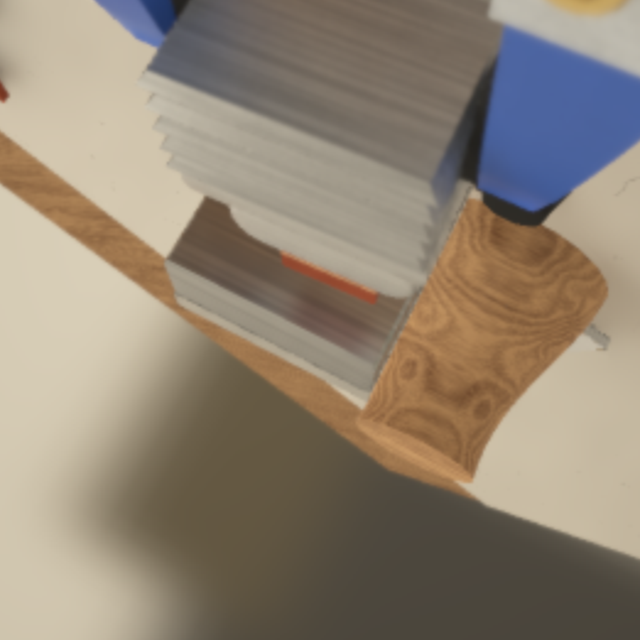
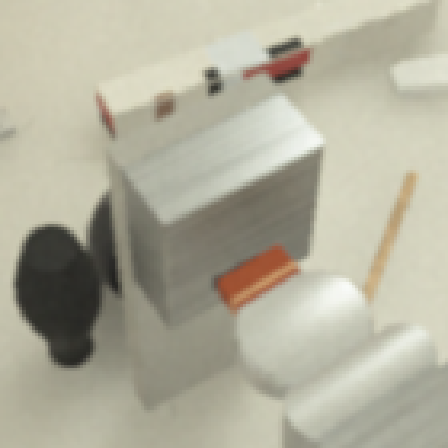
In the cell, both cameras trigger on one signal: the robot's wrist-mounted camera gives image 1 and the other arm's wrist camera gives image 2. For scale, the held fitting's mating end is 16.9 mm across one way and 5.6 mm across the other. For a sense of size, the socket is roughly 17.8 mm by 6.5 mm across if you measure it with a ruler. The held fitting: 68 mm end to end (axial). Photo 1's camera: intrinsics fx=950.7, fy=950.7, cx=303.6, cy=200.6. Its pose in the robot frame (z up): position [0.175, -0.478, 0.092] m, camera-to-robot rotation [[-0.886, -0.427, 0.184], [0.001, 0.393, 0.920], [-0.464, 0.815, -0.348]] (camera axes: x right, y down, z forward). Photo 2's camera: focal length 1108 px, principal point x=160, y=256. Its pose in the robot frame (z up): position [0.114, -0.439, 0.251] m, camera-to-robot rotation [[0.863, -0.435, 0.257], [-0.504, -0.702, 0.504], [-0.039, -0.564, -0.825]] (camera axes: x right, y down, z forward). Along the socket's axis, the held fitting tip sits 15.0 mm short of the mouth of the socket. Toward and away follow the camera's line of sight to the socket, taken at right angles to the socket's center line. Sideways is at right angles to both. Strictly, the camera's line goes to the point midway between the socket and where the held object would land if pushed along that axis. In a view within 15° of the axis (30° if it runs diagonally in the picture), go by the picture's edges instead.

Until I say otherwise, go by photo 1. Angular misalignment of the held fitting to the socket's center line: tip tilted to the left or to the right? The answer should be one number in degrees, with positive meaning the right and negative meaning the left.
2
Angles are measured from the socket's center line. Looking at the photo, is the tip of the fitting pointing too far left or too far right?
It's pointing too far right.
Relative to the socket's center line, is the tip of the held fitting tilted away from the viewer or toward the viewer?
Toward
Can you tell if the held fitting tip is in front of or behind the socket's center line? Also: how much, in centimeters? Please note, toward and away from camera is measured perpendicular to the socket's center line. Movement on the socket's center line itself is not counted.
In front, 2.8 cm
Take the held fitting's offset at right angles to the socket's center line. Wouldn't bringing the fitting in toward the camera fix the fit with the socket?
No
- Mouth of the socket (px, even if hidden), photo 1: x=352, y=161
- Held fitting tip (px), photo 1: x=335, y=271
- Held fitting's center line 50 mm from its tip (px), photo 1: x=332, y=125
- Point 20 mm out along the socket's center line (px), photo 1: x=357, y=112
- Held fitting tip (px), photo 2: x=247, y=268
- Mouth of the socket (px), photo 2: x=242, y=268
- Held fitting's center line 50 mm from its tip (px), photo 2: x=390, y=438
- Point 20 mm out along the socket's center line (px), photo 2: x=287, y=326
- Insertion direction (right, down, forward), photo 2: [-0.50, -0.70, 0.50]
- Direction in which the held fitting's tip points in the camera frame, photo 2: [-0.54, -0.69, 0.48]
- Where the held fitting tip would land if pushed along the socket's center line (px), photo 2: x=212, y=222
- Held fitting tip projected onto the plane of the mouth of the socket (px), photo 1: x=333, y=298
